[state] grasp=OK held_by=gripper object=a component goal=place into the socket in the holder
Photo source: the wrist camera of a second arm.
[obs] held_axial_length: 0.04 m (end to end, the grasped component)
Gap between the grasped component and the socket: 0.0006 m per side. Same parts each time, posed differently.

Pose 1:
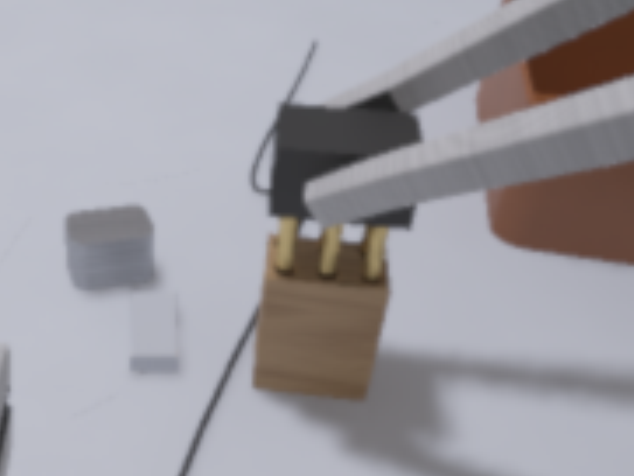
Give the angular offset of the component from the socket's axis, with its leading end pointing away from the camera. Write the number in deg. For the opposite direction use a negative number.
0.3
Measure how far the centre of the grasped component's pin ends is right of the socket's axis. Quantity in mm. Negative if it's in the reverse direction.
0
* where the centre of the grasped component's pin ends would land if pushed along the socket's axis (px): (326, 259)

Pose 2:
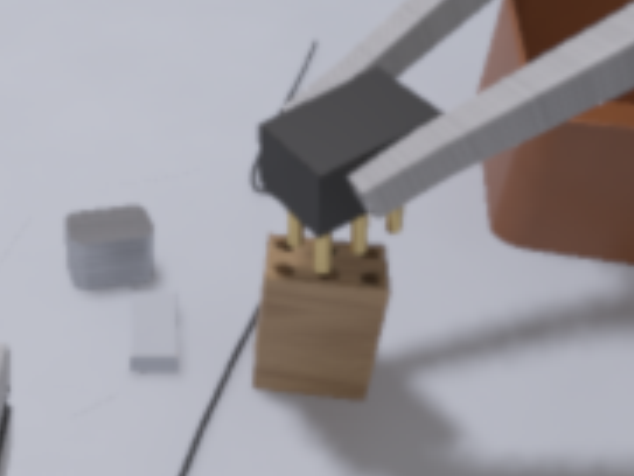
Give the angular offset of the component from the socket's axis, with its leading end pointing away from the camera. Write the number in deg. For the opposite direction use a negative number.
12.5
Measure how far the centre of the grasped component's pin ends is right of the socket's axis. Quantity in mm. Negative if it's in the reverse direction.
3
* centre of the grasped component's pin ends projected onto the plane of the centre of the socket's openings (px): (338, 266)

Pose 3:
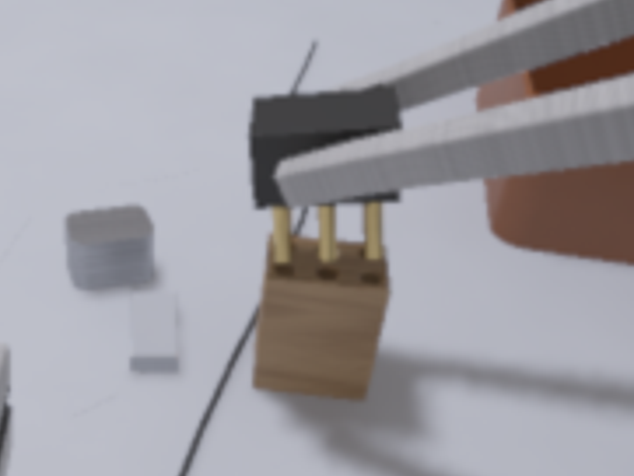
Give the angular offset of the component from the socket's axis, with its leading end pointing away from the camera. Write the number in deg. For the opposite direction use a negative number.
-2.1
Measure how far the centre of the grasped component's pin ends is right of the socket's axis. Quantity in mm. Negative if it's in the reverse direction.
-1
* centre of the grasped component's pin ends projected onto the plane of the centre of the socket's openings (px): (324, 265)

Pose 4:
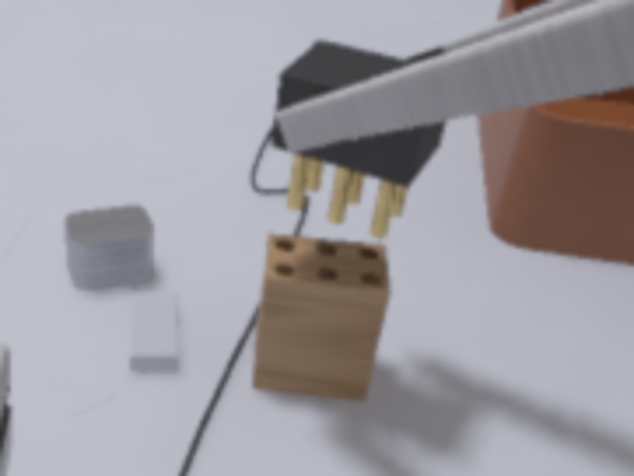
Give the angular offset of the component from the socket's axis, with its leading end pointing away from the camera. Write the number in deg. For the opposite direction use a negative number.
0.0
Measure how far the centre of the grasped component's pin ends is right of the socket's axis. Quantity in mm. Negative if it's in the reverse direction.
2
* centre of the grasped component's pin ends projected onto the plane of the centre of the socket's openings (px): (334, 260)
